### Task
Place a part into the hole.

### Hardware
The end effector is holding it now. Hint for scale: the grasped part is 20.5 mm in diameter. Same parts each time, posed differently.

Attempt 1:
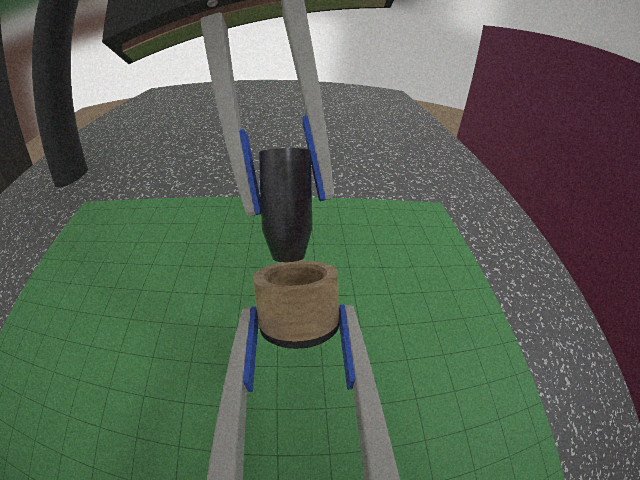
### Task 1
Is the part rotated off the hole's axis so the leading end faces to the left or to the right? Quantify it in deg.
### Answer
Left, 2°
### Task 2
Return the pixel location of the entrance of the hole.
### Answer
[295, 273]
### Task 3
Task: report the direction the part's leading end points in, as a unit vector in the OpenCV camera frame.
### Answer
[0.02, 0.98, 0.20]

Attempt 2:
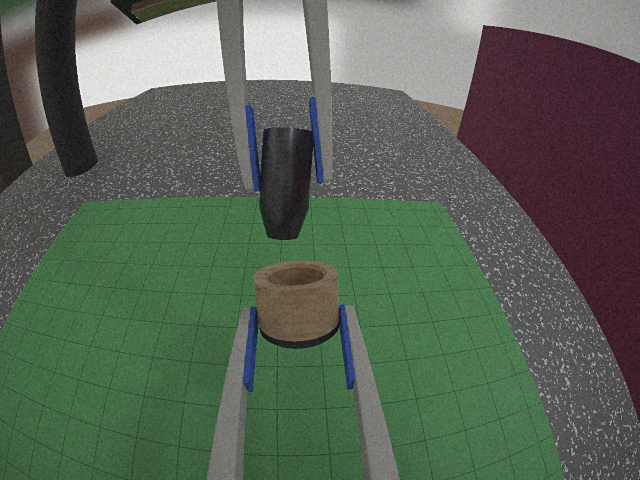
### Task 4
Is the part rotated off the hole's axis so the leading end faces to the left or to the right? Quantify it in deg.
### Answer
Left, 6°
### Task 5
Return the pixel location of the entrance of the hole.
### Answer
[295, 273]
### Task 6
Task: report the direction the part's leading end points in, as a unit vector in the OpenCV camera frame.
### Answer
[-0.07, 0.97, 0.22]

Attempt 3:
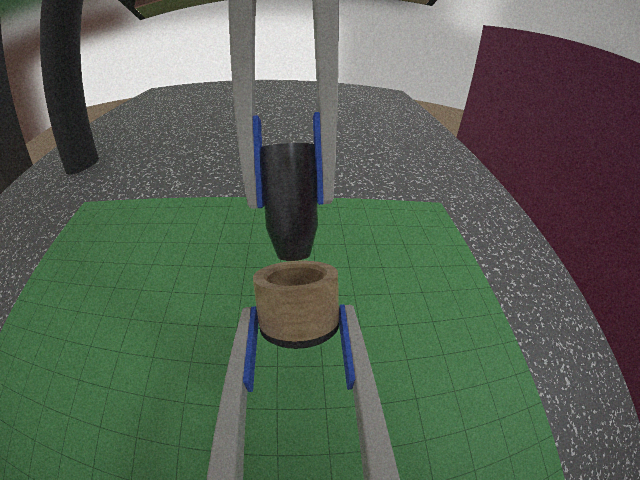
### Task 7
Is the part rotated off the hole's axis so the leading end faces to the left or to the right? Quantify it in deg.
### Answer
0°
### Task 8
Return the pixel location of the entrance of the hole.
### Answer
[295, 273]
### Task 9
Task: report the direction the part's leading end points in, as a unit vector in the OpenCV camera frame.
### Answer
[0.04, 0.97, 0.23]

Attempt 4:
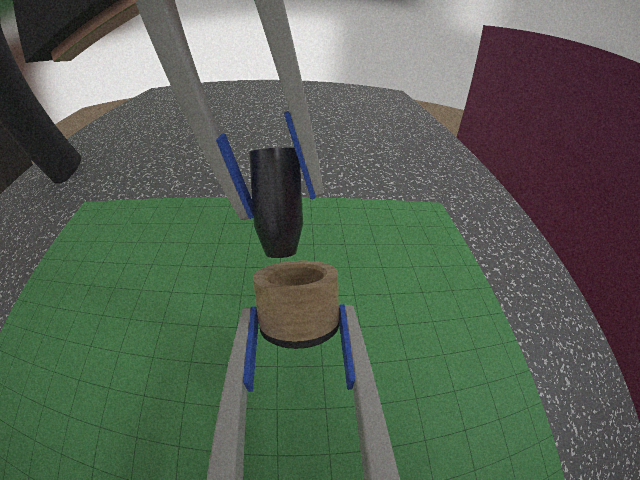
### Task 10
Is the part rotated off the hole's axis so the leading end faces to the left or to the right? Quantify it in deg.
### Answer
0°
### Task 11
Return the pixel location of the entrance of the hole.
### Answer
[295, 273]
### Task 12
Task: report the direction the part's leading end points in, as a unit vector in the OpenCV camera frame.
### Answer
[0.04, 0.97, 0.23]

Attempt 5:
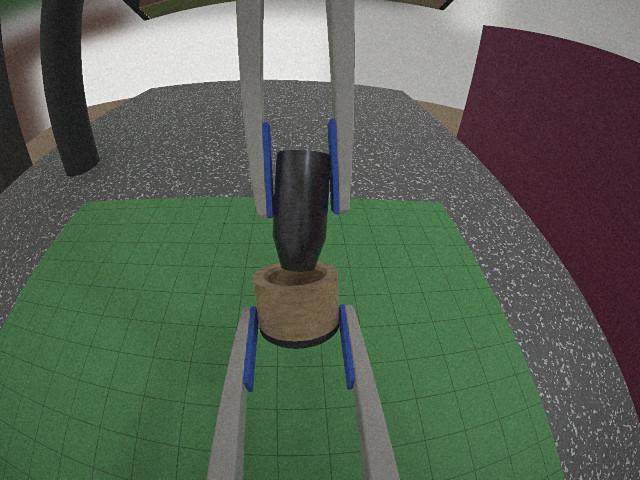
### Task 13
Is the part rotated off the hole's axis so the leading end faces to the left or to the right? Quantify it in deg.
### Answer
Left, 6°
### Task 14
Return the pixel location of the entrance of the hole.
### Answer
[295, 273]
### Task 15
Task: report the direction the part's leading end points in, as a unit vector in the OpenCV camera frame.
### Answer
[-0.06, 0.99, 0.13]

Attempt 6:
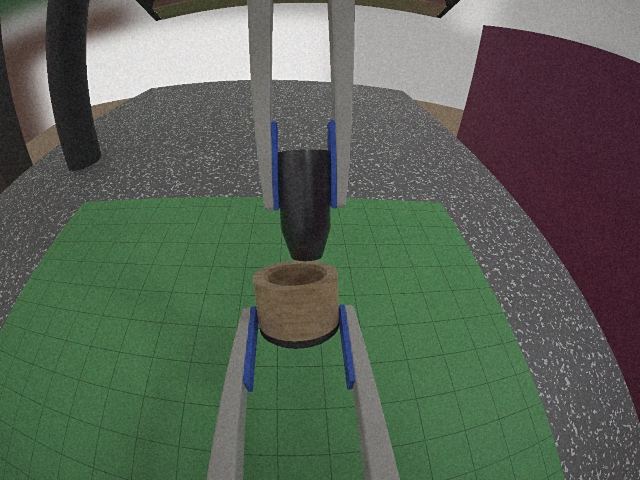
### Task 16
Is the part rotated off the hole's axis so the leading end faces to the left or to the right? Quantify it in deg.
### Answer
Left, 1°
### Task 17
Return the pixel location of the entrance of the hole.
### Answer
[295, 273]
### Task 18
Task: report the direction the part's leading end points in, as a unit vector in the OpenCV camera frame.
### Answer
[0.02, 0.97, 0.23]
